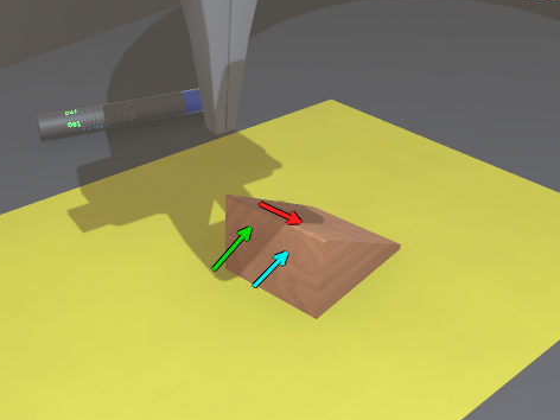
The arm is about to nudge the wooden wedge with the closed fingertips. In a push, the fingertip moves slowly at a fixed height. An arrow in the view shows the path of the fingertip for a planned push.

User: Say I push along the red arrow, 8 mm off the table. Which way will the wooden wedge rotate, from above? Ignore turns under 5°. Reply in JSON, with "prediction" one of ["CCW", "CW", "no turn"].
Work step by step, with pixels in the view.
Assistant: The push goes from (260, 204) to (299, 221).
In the view, it goes mostly right.
The center of mass is at (303, 244). Projected to the push's height, it's at (302, 254).
The push's line passes above the center of mass.
Pushing right, above the center of mass, turns it clockwise.
Answer: {"prediction": "CW"}
